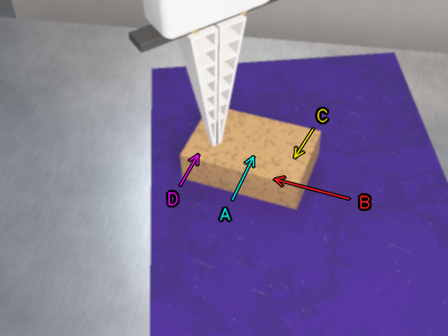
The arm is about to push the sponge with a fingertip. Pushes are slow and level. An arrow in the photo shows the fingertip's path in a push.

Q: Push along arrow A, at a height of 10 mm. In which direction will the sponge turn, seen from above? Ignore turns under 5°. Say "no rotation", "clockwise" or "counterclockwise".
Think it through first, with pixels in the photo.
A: The push goes from (232, 200) to (253, 156).
In the photo, it goes mostly up.
The center of mass is at (251, 154).
The push's line passes through the center of mass.
Pushing up, through the center of mass, slides it with almost no turn.
Answer: no rotation
